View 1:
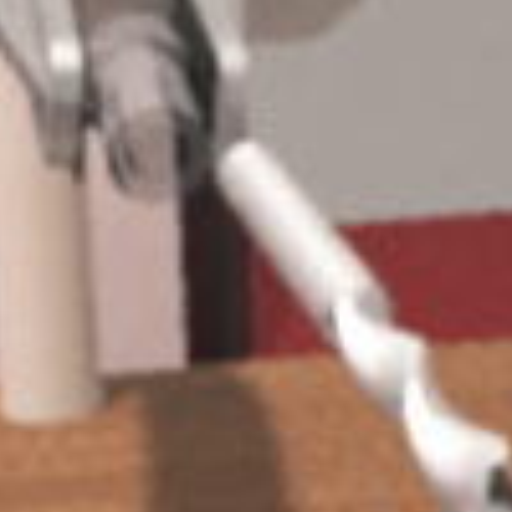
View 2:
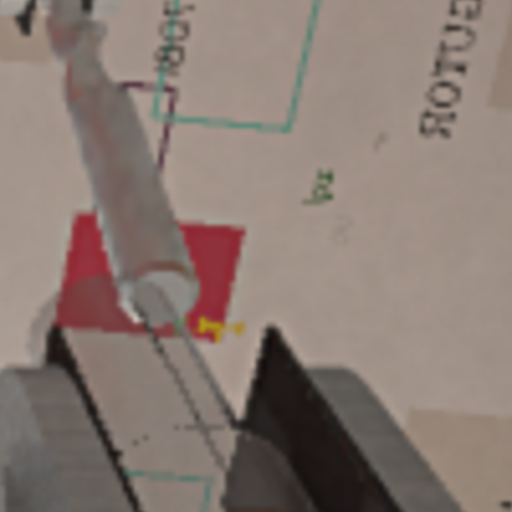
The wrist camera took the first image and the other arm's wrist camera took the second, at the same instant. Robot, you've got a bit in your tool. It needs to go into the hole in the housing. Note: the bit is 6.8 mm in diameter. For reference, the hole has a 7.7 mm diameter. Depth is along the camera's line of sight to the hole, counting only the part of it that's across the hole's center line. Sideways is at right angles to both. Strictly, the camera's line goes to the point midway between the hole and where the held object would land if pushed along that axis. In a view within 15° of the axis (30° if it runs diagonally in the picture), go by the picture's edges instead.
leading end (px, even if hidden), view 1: (244, 169)
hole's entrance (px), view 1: (158, 155)
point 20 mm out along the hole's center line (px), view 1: (180, 224)
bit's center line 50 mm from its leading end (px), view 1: (409, 386)
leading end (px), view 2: (160, 296)
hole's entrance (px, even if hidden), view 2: (102, 337)
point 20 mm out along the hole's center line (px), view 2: (45, 217)
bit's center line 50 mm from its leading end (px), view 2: (86, 62)
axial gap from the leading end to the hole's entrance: 10.3 mm
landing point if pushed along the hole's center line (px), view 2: (197, 363)
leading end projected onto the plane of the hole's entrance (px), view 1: (230, 136)

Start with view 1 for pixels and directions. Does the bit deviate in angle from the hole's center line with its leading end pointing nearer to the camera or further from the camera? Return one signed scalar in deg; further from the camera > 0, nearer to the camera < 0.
-3.0

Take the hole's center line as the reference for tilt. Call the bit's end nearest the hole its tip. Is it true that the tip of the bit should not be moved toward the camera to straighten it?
Yes

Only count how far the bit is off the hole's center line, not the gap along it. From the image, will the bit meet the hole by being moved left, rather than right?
Yes

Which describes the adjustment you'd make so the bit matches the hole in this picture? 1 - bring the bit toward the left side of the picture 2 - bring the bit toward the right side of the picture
1

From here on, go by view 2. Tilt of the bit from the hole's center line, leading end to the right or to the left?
left

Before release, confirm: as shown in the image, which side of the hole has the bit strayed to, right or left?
Right
